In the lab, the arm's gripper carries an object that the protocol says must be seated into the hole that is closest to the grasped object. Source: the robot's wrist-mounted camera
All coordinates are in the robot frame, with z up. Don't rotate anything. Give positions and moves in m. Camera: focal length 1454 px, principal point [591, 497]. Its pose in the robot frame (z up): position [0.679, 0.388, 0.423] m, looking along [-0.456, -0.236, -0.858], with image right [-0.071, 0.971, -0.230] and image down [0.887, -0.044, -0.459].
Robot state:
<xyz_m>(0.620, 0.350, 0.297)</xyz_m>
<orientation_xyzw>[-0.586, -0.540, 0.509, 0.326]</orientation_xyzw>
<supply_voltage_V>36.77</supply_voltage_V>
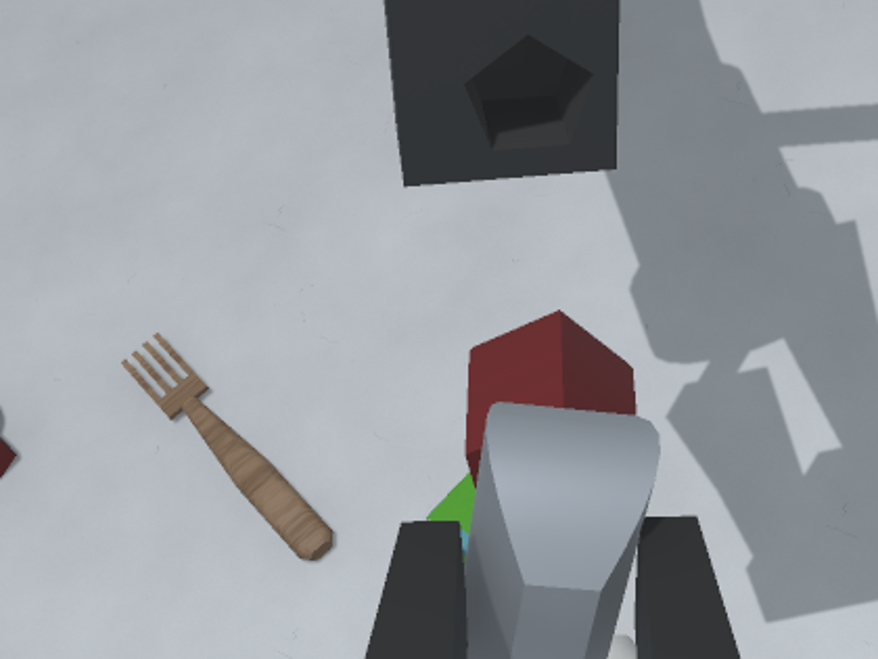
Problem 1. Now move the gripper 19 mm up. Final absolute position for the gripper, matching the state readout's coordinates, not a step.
(0.620, 0.350, 0.316)
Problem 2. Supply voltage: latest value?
36.77 V
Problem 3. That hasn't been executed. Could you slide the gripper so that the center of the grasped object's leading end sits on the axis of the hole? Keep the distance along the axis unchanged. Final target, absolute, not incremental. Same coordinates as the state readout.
(0.619, 0.356, 0.295)
